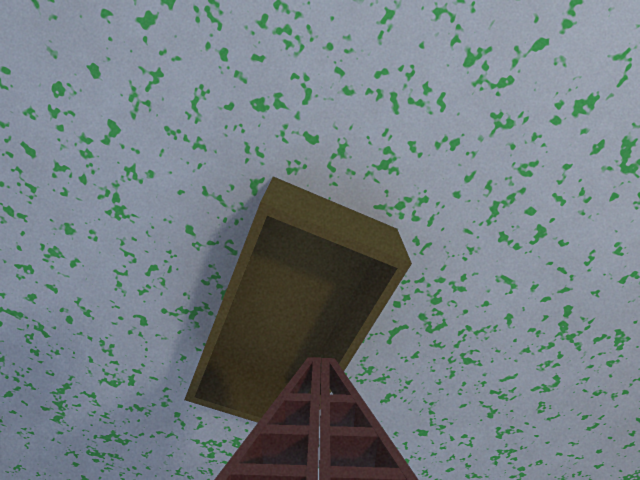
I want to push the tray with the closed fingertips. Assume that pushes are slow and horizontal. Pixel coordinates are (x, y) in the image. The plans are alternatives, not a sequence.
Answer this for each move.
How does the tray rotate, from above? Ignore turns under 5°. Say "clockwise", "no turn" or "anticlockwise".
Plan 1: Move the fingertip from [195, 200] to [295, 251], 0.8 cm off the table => clockwise
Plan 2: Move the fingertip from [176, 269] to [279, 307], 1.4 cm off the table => no turn
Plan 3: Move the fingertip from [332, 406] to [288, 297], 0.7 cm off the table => clockwise
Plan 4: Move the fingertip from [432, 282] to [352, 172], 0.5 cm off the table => anticlockwise
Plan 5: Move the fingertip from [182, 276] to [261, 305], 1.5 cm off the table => no turn
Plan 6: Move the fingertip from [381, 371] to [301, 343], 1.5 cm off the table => clockwise
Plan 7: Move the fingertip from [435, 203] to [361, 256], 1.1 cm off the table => no turn
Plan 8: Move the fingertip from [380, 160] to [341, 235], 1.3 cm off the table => no turn
